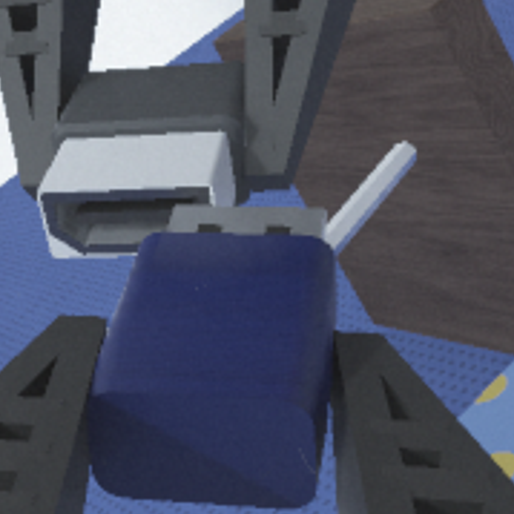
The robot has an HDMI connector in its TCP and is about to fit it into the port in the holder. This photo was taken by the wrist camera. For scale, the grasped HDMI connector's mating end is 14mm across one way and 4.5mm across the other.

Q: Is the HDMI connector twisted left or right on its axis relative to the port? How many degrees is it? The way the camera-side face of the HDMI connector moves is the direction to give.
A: Right, 4°
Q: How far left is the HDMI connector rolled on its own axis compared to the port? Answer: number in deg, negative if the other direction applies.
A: -4
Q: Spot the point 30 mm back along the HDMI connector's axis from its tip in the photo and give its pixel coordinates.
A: [201, 446]
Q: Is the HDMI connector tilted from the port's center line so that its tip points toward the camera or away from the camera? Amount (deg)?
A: Away, 2°
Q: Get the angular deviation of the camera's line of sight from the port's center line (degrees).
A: 36°
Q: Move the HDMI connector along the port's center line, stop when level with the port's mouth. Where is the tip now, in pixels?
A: [252, 219]
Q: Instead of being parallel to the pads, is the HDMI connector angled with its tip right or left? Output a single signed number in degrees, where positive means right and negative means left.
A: 7
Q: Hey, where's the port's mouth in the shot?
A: [129, 221]
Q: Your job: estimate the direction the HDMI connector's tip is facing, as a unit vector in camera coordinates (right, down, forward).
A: [0.18, -0.45, 0.88]
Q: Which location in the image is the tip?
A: [250, 225]
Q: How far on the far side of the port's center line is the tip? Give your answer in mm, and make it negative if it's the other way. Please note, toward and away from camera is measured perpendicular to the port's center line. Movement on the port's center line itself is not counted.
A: -4
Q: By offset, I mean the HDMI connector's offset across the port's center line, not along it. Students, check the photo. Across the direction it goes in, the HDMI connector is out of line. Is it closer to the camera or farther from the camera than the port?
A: Closer
